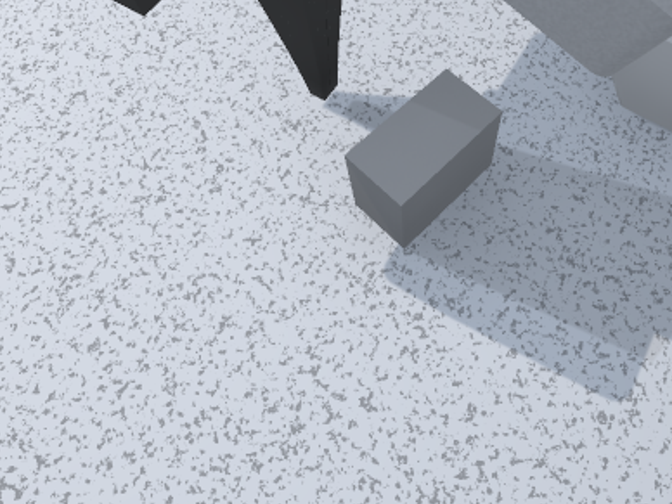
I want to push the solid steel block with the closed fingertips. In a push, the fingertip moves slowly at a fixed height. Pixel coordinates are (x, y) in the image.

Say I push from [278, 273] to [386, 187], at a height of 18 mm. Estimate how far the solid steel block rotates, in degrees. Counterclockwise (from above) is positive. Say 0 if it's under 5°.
0
